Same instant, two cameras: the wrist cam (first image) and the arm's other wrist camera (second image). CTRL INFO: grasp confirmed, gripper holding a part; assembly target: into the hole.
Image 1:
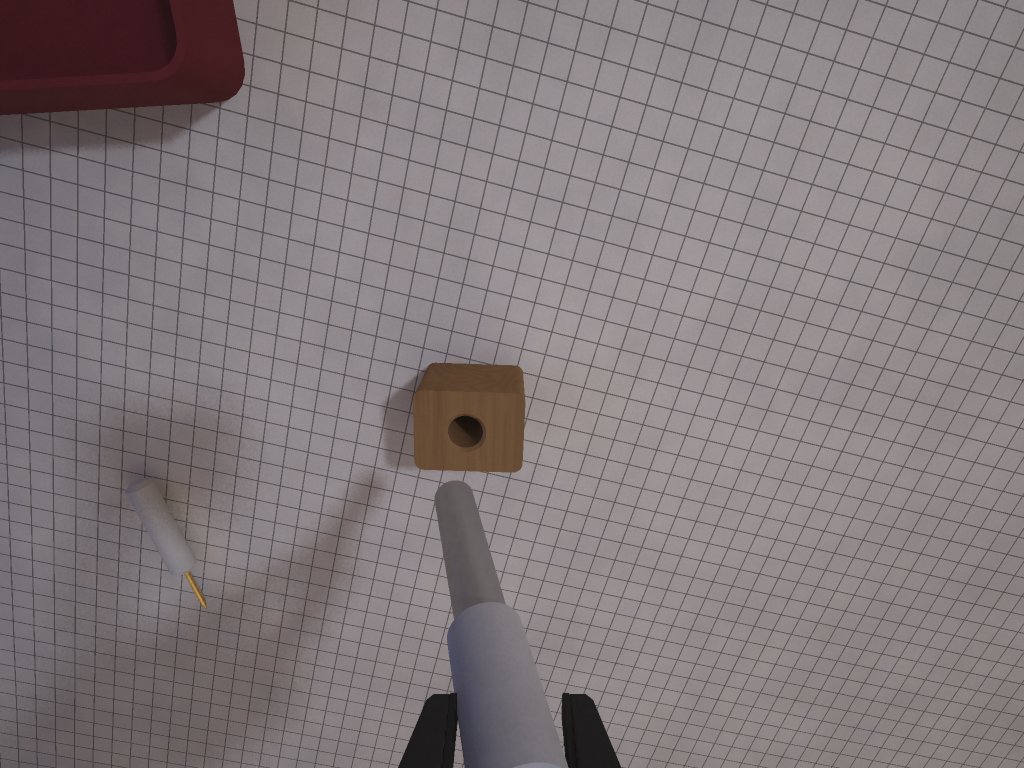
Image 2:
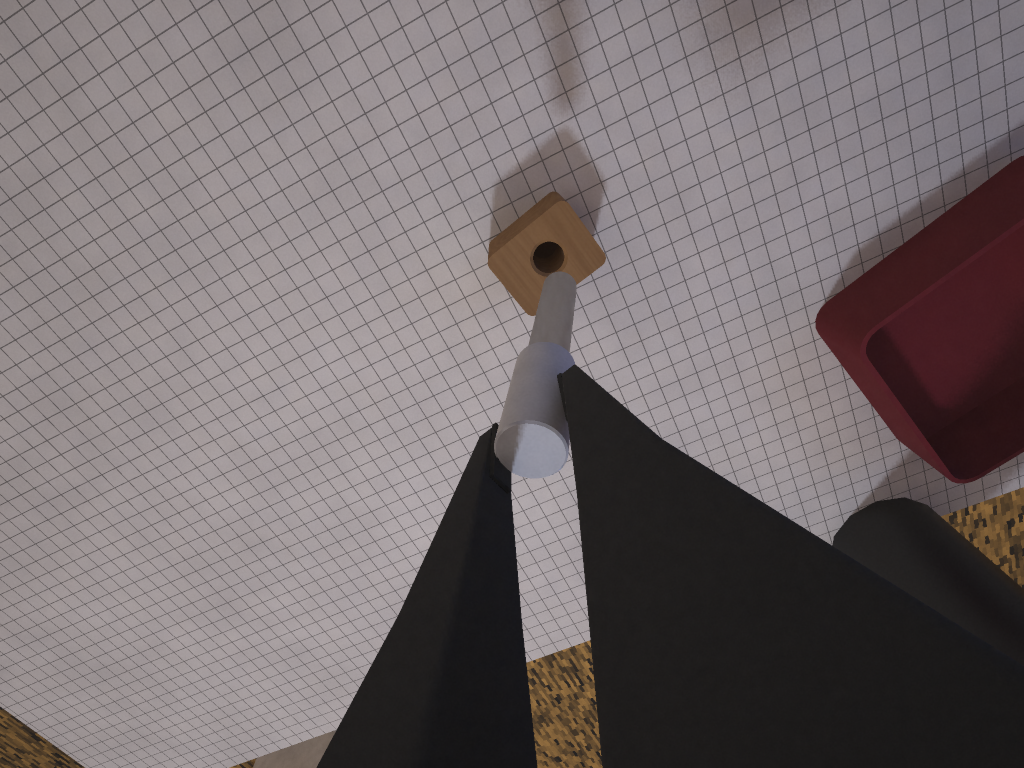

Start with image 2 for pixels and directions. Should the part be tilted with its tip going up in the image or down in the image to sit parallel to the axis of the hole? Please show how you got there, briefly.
Tip at (560, 285)
50 mm back along its center line: (546, 359)
If it were straight, that would be at (581, 337)
The difference has a component of 24.0 px down in the image
At about 3.61 px/mm, that's 24.0 / 3.61 = 6.6 mm
Its back end leans asin(6.6 / 50) = 8° that way, so its tip points up in the image
Answer: Down

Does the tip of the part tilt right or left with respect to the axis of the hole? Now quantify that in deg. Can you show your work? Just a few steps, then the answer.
Tip at (560, 285)
50 mm back along its center line: (546, 359)
If it were straight, that would be at (581, 337)
The difference has a component of 32.5 px left
At about 3.87 px/mm, that's 32.5 / 3.87 = 8.4 mm
Its back end leans asin(8.4 / 50) = 10° that way, so its tip points right
Answer: Right, 10°
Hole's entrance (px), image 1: (465, 433)
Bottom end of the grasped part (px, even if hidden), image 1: (453, 494)
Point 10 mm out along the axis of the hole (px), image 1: (462, 444)
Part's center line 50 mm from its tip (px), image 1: (481, 618)
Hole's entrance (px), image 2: (549, 258)
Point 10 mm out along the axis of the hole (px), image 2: (551, 263)
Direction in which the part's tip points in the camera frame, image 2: [0.15, -0.53, 0.83]
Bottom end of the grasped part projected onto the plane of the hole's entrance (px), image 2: (548, 257)
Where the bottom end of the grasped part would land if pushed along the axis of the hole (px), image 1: (464, 433)
